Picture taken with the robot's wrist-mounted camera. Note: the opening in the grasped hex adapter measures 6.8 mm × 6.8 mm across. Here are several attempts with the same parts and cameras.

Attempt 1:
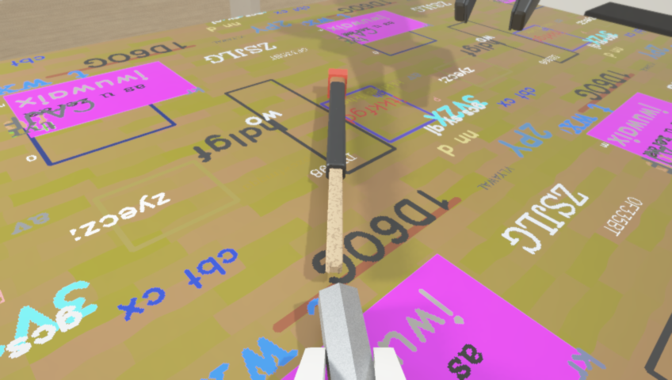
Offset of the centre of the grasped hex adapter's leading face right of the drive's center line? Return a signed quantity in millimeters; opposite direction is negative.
1.4

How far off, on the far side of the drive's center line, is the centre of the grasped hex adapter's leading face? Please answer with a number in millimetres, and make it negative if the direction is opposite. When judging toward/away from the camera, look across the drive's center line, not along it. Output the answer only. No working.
0.1
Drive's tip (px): (334, 269)
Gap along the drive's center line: 11.9 mm

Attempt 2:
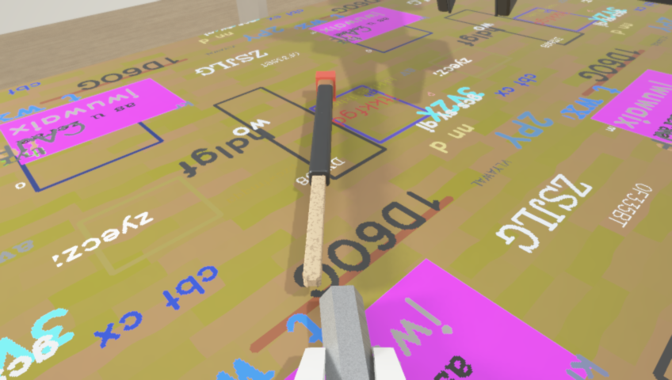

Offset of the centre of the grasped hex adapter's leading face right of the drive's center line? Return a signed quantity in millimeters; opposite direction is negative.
10.6

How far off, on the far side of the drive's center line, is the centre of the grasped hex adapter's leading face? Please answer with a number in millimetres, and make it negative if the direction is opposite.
2.5
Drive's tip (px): (311, 283)
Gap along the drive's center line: 3.8 mm

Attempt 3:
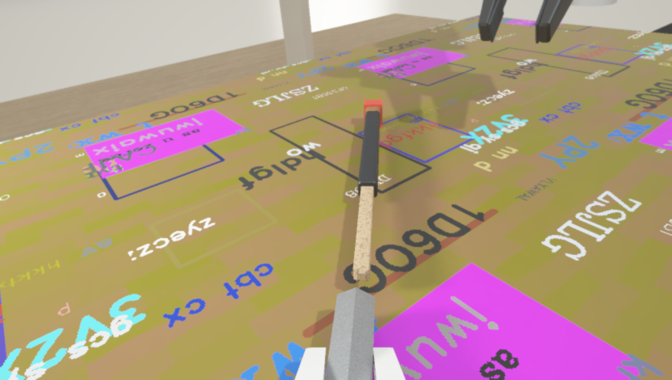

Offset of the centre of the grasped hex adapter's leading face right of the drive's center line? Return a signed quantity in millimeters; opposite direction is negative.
-1.2

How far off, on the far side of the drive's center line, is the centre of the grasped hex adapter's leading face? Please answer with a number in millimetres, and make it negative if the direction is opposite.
1.2
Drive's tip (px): (361, 276)
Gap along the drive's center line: 12.4 mm
